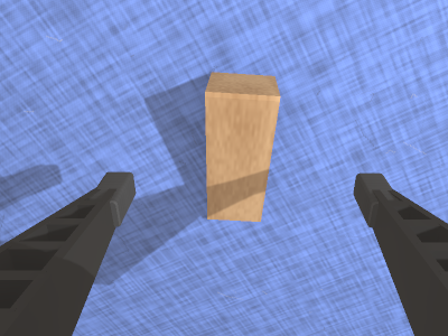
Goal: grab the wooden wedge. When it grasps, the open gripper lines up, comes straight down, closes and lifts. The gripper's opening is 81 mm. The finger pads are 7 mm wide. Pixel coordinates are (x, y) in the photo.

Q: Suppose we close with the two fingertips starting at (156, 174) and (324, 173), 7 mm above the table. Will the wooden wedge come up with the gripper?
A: Yes
